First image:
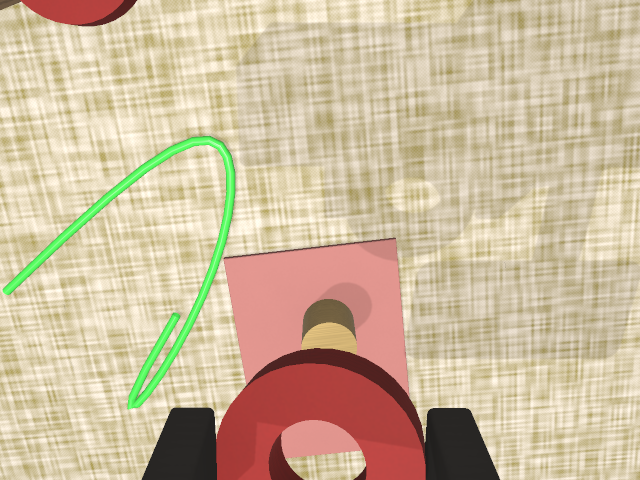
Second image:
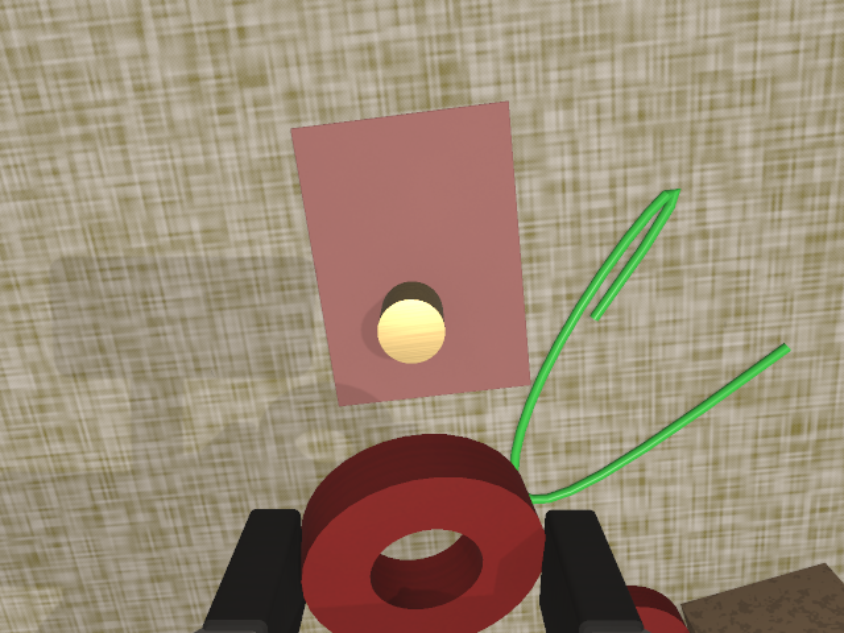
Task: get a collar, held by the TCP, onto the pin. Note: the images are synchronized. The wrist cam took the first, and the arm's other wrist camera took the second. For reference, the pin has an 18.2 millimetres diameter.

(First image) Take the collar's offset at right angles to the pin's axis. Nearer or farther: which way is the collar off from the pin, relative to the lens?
Nearer
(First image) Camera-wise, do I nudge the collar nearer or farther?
farther
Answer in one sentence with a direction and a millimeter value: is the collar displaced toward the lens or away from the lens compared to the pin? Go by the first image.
It is displaced 13.4 mm toward the lens.
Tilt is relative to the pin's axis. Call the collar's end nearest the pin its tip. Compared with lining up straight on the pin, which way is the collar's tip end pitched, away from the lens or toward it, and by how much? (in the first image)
Away from the lens, 12°
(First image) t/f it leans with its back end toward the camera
true
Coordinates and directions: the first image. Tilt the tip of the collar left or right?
Left
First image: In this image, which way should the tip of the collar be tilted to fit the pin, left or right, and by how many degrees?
Left, 9 degrees
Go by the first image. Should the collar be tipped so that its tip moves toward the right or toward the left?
Its tip should move toward the left.
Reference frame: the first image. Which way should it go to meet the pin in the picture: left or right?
Right
